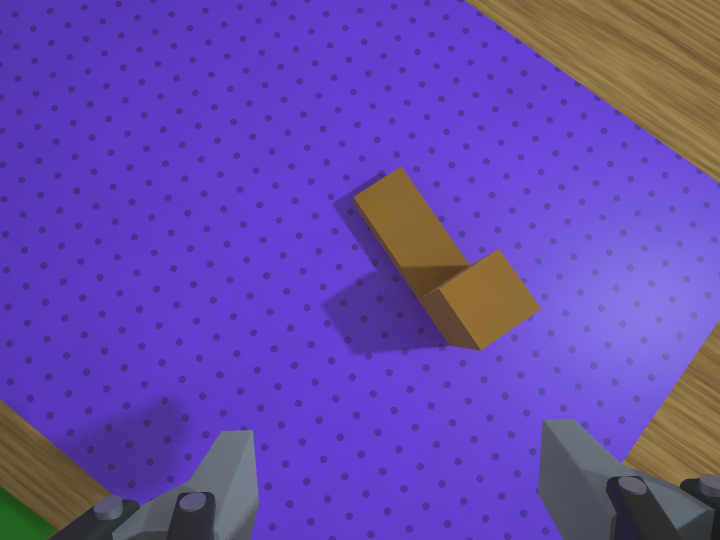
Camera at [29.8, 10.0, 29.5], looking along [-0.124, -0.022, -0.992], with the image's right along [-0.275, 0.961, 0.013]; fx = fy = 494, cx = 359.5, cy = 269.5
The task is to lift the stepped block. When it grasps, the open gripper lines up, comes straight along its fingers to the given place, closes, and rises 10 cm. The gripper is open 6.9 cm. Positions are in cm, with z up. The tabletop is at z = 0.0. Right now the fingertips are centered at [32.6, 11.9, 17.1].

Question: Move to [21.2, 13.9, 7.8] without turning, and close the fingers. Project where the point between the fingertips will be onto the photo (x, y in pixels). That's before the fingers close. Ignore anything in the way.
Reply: [487, 171]

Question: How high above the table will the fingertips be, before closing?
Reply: 7.8 cm

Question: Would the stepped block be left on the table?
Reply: Yes

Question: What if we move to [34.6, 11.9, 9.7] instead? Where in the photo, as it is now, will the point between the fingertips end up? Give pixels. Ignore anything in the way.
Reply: [367, 466]

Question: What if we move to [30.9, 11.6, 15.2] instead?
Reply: [397, 383]

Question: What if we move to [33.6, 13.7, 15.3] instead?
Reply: [445, 502]

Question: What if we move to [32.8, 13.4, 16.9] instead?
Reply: [452, 487]

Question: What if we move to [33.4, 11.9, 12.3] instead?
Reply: [379, 452]

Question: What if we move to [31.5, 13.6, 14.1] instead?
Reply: [453, 418]

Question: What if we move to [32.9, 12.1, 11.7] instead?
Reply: [385, 432]
